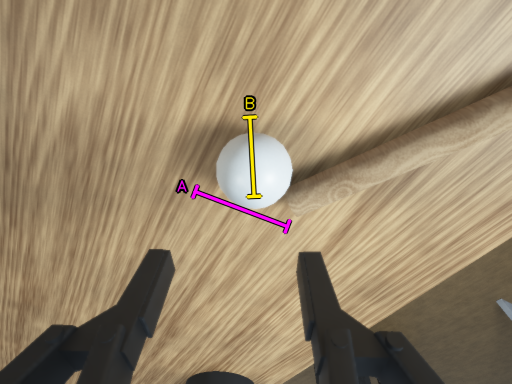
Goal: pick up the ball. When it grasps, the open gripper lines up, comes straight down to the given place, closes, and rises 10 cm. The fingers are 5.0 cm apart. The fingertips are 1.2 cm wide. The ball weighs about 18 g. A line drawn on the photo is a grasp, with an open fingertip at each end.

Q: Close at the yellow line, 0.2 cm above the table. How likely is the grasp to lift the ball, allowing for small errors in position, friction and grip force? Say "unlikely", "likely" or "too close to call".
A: likely
